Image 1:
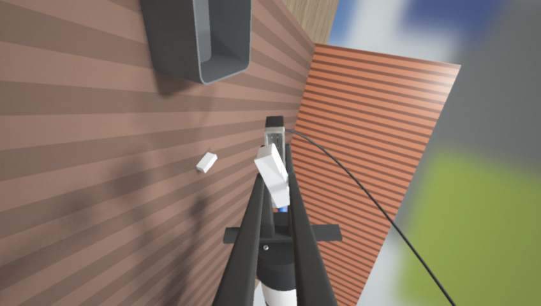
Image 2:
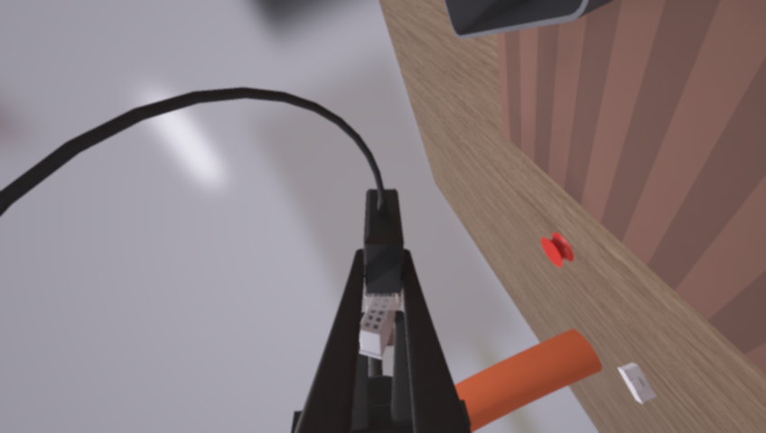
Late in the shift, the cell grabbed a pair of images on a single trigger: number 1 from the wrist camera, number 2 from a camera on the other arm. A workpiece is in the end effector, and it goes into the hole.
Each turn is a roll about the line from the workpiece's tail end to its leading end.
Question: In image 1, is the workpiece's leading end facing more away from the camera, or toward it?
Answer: away
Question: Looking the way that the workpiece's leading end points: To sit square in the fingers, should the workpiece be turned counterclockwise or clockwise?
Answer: clockwise
